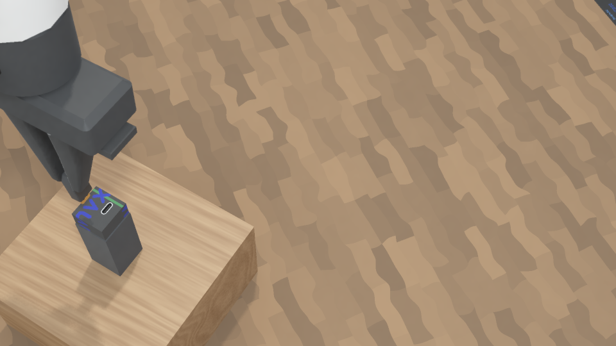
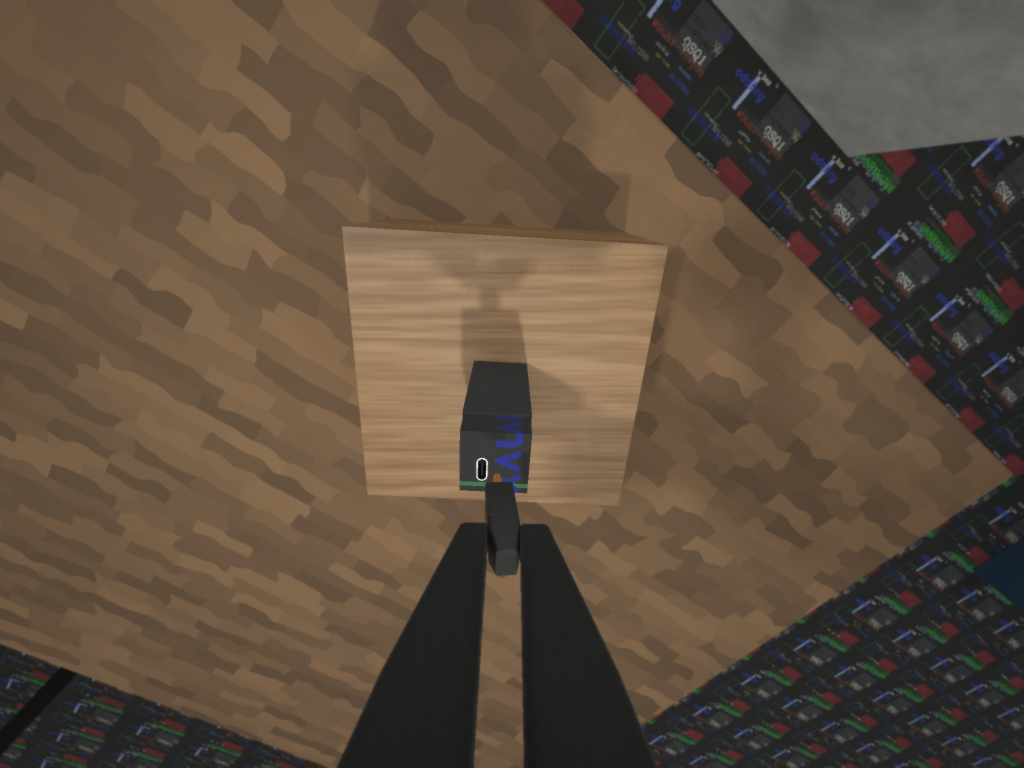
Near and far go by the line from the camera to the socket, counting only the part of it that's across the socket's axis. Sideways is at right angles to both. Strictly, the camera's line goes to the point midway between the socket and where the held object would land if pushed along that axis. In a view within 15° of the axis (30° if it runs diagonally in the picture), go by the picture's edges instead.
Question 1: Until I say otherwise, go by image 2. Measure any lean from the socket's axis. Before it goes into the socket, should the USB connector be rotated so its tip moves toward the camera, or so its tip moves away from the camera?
It should be rotated so its tip moves toward the camera.
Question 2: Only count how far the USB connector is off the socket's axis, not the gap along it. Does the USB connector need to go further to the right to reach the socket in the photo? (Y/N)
N
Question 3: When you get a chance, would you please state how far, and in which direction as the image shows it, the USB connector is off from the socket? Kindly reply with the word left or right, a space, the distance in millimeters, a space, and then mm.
right 5.4 mm
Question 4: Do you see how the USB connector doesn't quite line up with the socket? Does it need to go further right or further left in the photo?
It needs to go further left.
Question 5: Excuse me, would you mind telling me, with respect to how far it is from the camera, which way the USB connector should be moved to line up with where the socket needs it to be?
Farther from the camera
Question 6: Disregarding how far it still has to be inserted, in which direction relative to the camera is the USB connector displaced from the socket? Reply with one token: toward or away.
toward
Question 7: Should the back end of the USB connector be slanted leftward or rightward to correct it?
It should be slanted leftward.
